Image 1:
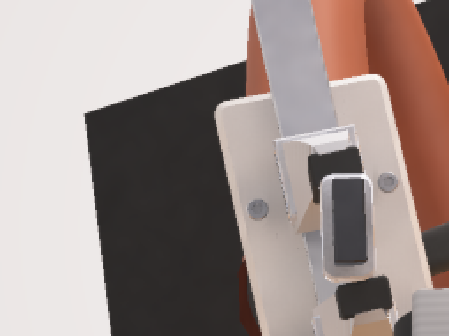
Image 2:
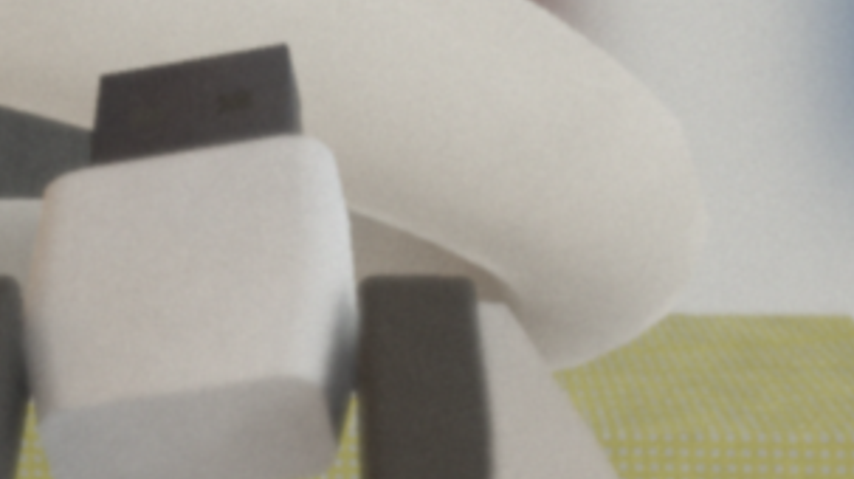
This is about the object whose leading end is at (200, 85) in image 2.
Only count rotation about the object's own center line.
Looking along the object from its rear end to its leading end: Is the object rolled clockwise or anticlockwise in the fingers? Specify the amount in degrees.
10.2° anticlockwise

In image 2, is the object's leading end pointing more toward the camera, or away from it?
Away
